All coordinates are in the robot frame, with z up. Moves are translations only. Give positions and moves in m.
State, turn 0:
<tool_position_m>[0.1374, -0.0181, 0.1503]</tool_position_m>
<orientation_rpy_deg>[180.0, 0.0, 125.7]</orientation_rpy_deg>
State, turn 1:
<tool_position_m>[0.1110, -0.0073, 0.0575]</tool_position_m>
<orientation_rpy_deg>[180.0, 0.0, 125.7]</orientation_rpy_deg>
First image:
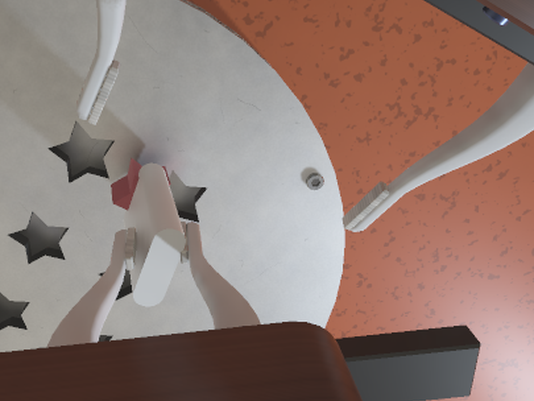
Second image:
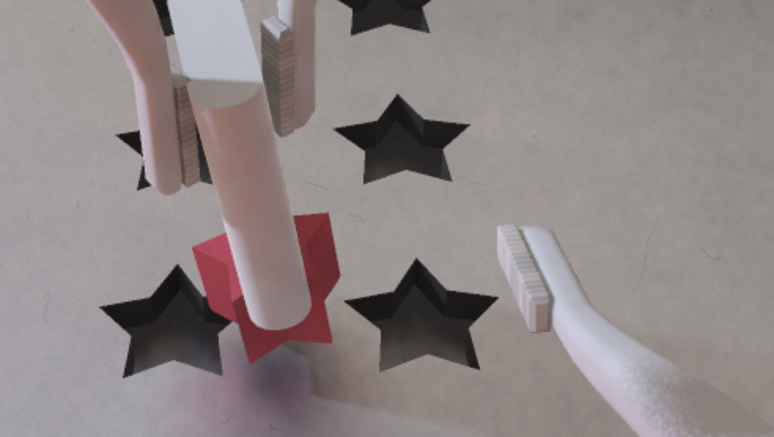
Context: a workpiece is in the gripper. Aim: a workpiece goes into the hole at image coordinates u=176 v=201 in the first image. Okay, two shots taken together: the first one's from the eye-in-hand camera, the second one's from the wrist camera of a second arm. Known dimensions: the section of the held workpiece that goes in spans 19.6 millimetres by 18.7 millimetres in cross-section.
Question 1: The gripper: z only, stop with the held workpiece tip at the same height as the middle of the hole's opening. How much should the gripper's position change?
[0.0000, 0.0000, -0.0052]
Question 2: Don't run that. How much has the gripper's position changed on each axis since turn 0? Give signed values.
[-0.0264, 0.0108, -0.0928]
